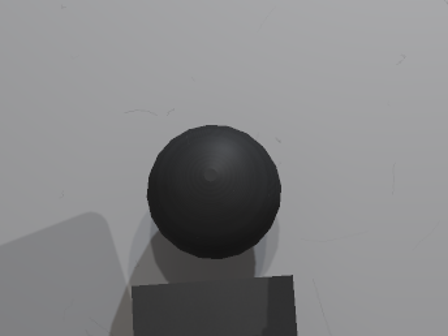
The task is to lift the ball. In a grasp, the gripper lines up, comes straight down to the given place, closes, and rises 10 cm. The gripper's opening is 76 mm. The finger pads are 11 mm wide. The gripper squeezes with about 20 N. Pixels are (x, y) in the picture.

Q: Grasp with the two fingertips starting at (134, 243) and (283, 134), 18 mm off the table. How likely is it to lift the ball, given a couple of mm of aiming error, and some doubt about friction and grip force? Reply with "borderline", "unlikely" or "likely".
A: likely
